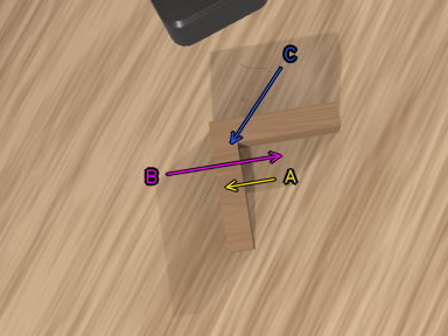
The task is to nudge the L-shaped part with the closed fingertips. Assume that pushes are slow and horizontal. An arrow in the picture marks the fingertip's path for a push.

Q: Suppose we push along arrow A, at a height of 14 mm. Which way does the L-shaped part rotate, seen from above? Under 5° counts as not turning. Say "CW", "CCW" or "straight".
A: CW

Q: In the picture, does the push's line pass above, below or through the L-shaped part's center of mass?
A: Below it
